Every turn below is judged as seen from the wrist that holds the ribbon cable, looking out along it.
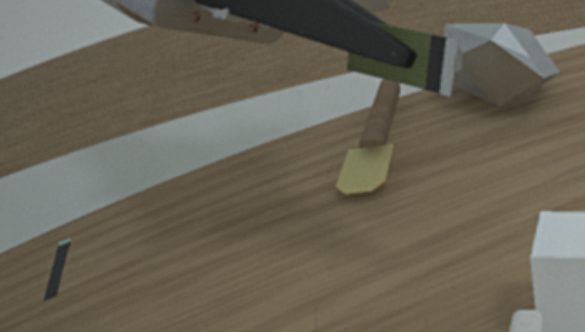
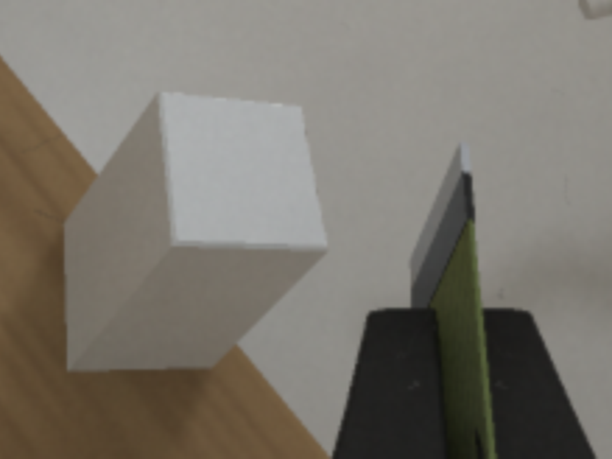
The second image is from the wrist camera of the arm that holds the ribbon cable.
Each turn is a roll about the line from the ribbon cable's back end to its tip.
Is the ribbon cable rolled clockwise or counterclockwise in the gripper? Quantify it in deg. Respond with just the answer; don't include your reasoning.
clockwise, 15 degrees

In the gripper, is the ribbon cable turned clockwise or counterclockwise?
clockwise
